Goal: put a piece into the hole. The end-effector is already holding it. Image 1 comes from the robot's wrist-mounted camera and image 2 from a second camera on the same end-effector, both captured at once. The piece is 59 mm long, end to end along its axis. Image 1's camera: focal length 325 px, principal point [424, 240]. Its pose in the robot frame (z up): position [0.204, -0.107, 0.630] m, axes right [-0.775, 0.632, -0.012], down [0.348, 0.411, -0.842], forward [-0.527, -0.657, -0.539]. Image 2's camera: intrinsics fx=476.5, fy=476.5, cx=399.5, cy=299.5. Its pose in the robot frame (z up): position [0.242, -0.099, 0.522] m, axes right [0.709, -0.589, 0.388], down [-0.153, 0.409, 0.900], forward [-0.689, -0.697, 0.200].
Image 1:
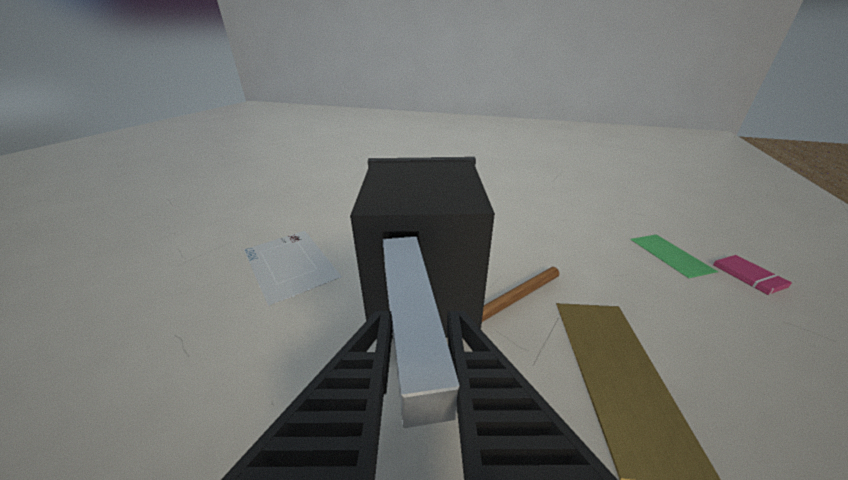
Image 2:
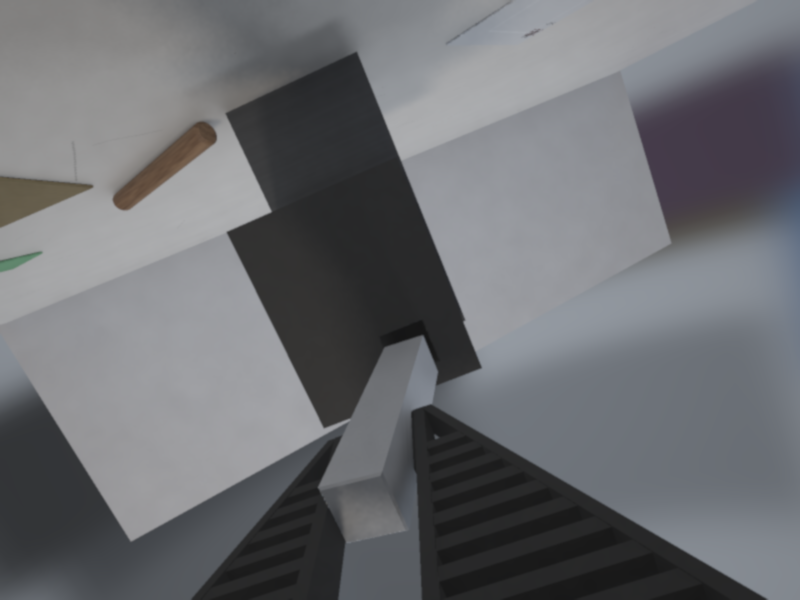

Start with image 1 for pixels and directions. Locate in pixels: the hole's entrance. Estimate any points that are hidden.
[401, 247]
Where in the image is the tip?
[400, 251]
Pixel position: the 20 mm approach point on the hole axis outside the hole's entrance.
[398, 282]
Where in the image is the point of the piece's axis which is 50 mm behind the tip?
[423, 372]
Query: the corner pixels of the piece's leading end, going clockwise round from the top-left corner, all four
[384, 239], [414, 237], [415, 262], [386, 264]
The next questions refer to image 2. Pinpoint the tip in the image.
[411, 358]
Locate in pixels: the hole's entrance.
[409, 348]
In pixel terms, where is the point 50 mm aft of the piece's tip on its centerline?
[374, 475]
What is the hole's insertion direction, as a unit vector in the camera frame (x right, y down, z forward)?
[0.02, -0.22, 0.97]
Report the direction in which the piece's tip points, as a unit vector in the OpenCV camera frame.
[0.15, -0.30, 0.94]
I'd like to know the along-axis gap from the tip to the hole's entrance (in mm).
5 mm
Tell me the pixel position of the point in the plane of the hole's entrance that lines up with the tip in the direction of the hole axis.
[411, 353]
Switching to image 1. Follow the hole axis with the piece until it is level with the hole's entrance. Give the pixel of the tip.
[400, 243]
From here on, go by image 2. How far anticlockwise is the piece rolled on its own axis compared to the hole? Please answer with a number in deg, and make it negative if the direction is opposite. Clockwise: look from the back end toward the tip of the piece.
-1
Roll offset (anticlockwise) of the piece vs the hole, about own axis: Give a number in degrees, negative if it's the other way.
-1
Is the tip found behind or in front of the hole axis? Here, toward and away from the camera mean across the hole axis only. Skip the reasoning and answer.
Behind
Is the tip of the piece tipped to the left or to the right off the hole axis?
Right
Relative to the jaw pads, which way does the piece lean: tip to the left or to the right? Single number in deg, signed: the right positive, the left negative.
9
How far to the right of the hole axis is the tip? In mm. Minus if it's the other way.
1
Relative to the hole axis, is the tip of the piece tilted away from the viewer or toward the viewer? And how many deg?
Toward, 4°
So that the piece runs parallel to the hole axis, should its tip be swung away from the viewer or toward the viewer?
Away
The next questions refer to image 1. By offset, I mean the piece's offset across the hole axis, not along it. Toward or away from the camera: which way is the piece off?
Toward the camera
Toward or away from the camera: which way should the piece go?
Away from the camera
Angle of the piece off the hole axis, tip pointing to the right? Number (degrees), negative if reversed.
-9
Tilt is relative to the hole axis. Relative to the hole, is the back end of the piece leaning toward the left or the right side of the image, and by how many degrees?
Toward the right side, 9 degrees
